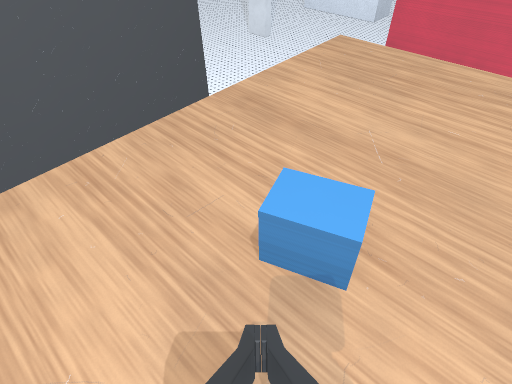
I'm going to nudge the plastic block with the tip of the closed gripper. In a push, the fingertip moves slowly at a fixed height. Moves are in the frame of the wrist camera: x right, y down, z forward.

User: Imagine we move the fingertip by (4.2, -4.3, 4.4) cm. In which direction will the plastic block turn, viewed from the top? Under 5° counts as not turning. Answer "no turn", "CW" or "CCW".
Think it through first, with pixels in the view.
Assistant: The push goes from (260, 338) to (336, 224).
In the view, it goes mostly up.
The center of mass is at (314, 227). Projected to the push's height, it's at (313, 232).
The push's line passes right of the center of mass.
Pushing up, right of the center of mass, turns it counterclockwise.
Answer: CCW
